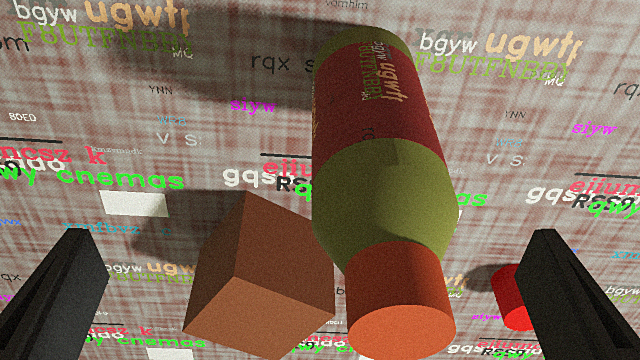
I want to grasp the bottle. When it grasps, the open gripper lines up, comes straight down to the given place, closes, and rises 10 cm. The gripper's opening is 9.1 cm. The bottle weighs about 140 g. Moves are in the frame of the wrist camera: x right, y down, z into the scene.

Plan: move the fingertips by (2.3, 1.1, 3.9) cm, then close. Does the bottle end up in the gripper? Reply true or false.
true

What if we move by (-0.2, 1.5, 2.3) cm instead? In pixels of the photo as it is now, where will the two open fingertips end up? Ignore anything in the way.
(134, 295) and (480, 294)
